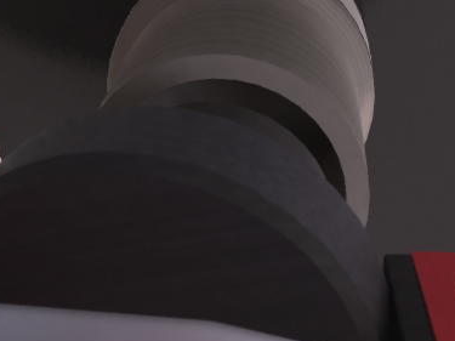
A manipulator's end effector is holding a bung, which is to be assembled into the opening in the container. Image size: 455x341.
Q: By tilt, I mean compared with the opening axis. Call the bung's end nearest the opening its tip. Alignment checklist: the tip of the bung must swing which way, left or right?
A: left

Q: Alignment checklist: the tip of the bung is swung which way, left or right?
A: right

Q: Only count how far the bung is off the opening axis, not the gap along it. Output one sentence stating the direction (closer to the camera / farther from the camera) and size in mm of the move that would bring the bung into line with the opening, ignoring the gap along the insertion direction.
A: Move it 1.8 mm farther from the camera.

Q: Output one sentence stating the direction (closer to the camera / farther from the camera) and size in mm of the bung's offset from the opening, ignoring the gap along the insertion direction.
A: The bung is 1.8 mm closer to the camera.
